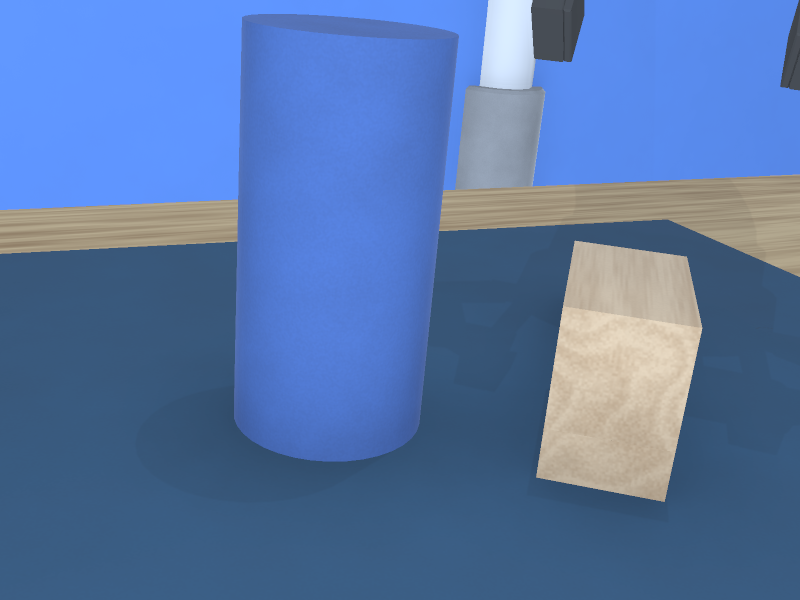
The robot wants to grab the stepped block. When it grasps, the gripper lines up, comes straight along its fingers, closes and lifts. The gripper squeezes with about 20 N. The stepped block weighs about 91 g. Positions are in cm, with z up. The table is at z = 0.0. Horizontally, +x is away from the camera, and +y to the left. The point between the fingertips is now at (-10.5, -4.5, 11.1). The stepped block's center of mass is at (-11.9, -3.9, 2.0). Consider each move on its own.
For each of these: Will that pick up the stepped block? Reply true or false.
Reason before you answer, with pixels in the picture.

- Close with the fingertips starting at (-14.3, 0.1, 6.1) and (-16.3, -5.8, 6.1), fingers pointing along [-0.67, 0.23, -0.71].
Open fingertips: (515, 238) and (752, 279)
Their height above the table: 6.1 cm
Way in: clear.
Between the pads: nothing. They close 0.3 cm to the side of it.
Answer: false

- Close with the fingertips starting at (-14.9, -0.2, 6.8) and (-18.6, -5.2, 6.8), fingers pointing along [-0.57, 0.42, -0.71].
Open fingertips: (532, 218) and (770, 280)
Their height above the table: 6.8 cm
Way in: clear.
Between the pads: nothing. They close 1.4 cm short of it.
Answer: false

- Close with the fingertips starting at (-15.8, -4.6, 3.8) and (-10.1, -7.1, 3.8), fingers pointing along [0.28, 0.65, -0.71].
Open fingertips: (685, 348) and (708, 283)
Their height above the table: 3.8 cm
Way in: a finger hits the stepped block at (700, 323).
Answer: false

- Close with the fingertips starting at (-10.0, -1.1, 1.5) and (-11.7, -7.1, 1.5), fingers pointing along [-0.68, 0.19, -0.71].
Open fingertips: (519, 334) and (710, 369)
Their height above the table: 1.5 cm
Way in: clear.
The fingers overlap it by 1.2 cm from their tips.
Width at the pads: 3.4 cm
Once gripped, the pads press on it head-on.
Weight: about 91 g
Center of mass: (613, 348)
The pads can hold that.
Answer: true

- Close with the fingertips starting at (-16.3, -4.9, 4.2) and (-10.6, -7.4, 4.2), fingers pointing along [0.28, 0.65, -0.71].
Open fingertips: (705, 343) and (725, 277)
Their height above the table: 4.2 cm
Way in: a finger hits the stepped block at (701, 328).
Answer: false
